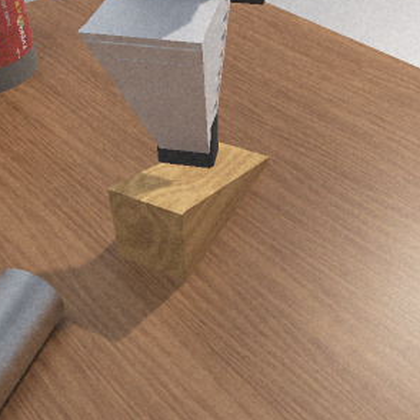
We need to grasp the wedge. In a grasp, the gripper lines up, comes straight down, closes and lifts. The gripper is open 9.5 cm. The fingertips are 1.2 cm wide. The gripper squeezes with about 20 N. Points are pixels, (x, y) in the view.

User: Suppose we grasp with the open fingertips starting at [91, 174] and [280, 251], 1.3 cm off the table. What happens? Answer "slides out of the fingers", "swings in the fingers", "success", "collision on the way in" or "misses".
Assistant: success
